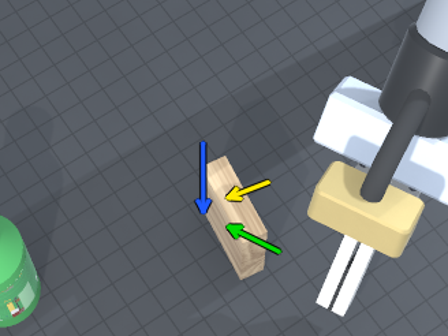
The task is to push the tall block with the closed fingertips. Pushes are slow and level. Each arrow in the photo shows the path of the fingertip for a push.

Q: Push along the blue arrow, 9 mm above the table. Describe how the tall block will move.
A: It slides, and turns counterclockwise by about 20° (seen from above).
